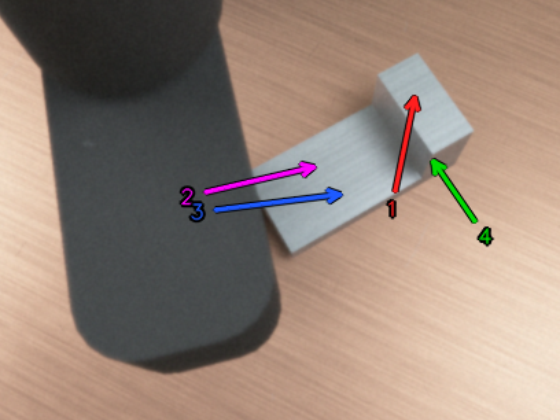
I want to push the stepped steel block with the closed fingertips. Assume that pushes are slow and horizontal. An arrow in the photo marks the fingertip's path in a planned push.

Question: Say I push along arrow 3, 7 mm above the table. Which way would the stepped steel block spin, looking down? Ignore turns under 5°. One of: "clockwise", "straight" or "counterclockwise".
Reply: counterclockwise
